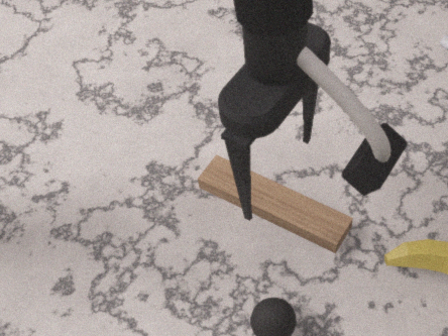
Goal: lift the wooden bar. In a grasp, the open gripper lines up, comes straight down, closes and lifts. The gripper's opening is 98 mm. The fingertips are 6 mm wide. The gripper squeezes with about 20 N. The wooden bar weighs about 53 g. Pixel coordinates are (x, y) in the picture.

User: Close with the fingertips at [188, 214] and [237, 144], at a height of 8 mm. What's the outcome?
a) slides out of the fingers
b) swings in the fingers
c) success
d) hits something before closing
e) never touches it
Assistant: c
